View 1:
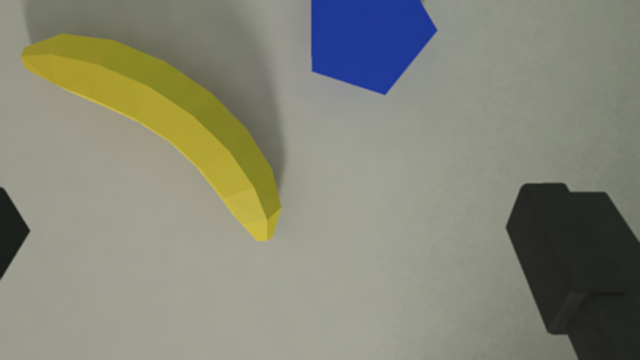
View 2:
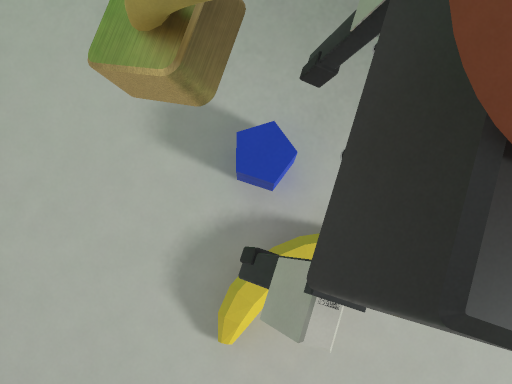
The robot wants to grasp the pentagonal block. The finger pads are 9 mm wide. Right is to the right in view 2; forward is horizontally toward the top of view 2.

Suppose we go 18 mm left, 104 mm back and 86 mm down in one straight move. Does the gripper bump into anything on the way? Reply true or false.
false
